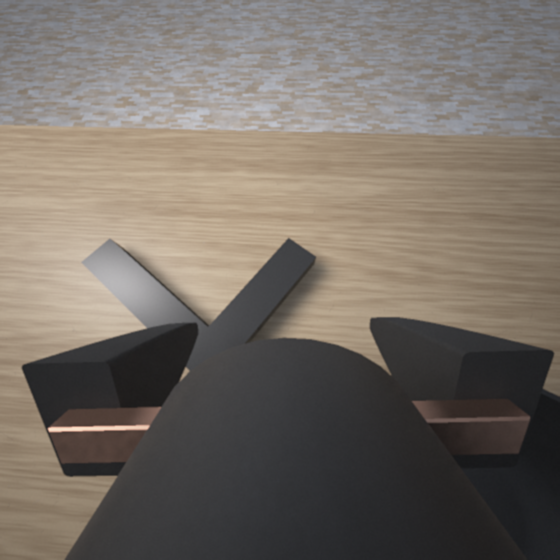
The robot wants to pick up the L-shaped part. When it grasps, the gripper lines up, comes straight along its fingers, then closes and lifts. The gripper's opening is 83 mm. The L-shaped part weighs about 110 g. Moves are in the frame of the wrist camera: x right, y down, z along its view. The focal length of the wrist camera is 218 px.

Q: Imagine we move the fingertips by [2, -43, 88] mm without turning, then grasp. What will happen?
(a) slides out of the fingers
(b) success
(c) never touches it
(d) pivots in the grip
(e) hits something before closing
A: d
